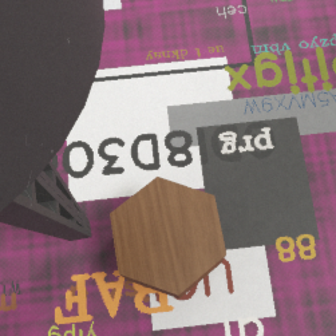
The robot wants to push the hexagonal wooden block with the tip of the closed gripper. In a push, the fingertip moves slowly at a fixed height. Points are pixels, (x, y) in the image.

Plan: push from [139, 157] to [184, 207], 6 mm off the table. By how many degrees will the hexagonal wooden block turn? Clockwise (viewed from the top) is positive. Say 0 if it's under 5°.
22
